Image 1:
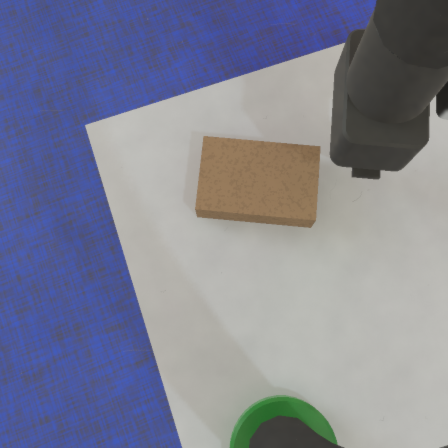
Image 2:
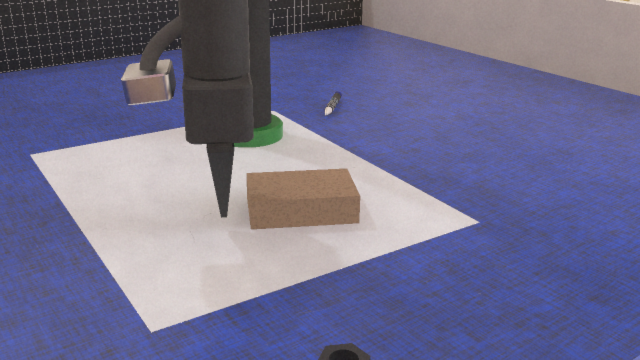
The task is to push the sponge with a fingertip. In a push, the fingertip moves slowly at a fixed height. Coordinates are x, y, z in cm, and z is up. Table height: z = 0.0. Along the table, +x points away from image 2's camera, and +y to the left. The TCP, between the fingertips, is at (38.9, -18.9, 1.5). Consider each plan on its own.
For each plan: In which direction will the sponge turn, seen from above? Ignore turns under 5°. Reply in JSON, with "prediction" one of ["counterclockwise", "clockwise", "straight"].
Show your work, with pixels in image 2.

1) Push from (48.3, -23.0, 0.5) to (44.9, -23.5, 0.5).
Center of mass: (301, 197)
Path: (273, 185) to (276, 199)
Looking along the push, its line passes 2.4 cm right of the center of mass.
Pushing on the right turns it counterclockwise.
Answer: {"prediction": "counterclockwise"}

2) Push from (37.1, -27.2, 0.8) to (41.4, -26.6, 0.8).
Center of mass: (301, 197)
Path: (310, 232) to (304, 211)
Looking along the push, its line passes 0.1 cm right of the center of mass.
That leaves almost no lever to turn it.
Answer: {"prediction": "straight"}

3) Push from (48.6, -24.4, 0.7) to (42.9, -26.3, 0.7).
Center of mass: (301, 197)
Path: (285, 182) to (302, 205)
The line of the push goes through the center of mass.
That leaves almost no lever to turn it.
Answer: {"prediction": "straight"}

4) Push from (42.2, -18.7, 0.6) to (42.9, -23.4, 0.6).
Center of mass: (301, 197)
Path: (227, 208) to (273, 206)
Looking along the push, its line passes 0.1 cm left of the center of mass.
That leaves almost no lever to turn it.
Answer: {"prediction": "straight"}

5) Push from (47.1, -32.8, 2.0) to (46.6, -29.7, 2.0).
Center of mass: (301, 197)
Path: (363, 178) to (335, 179)
Looking along the push, its line passes 2.9 cm right of the center of mass.
Pushing on the right turns it counterclockwise.
Answer: {"prediction": "counterclockwise"}
